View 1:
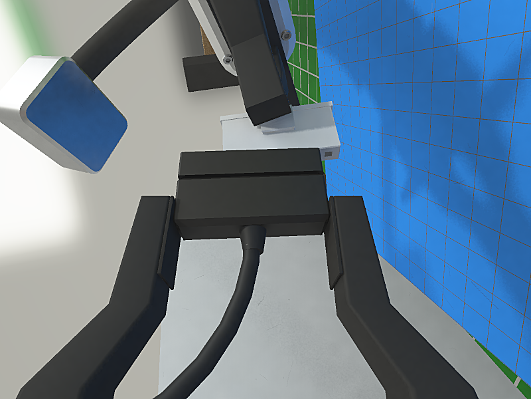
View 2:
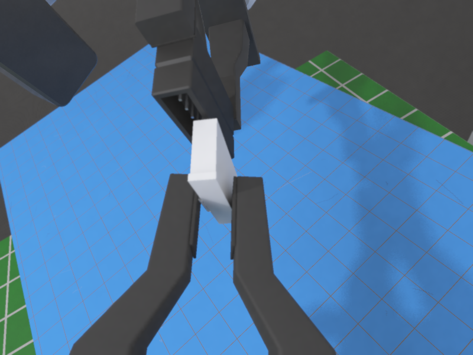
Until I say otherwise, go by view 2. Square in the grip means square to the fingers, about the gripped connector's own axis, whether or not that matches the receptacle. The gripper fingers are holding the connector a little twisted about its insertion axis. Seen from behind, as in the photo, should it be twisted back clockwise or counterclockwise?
Clockwise
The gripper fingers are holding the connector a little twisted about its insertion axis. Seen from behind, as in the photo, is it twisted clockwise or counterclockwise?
Counterclockwise
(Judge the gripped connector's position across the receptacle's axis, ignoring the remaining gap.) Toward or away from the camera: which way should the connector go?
Toward the camera
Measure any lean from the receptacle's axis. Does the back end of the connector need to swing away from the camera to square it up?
Yes
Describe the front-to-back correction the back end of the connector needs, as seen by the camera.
Leaning away from the camera
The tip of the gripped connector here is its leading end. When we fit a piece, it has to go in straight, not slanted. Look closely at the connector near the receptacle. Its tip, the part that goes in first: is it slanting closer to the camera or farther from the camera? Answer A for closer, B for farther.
B
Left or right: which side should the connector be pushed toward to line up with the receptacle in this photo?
left
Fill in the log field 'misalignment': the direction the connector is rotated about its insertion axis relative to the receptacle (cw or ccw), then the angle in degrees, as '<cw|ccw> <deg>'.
cw 6
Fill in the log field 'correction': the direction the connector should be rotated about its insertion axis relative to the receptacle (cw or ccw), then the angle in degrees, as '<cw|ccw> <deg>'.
ccw 6
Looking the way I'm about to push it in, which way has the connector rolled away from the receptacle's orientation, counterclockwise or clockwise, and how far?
Clockwise, 6°.
